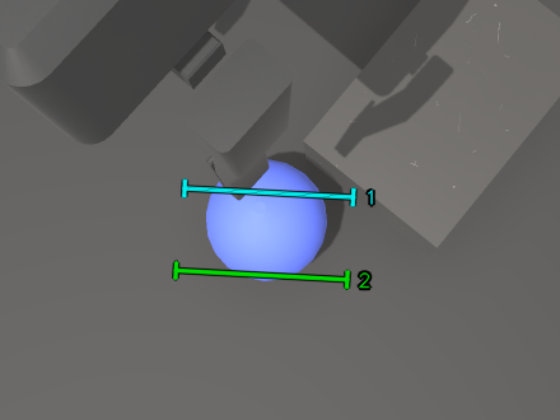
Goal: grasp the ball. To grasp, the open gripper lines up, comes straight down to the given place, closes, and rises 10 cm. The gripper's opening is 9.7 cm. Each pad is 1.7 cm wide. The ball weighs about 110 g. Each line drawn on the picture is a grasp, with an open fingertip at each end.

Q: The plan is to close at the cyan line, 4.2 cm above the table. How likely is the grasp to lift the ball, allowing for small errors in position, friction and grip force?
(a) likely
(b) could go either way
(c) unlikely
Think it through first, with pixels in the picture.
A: Open fingertips: (184, 188) and (353, 197)
Way in: clear.
The fingers overlap it by 2.7 cm from their tips.
Width at the pads: 6.5 cm
Once gripped, the pads press on it about 15° from head-on.
Weight: about 110 g
Center of mass: (266, 221), 1.5 cm horizontally from the middle of where it's gripped
The pads can hold that.
Answer: a
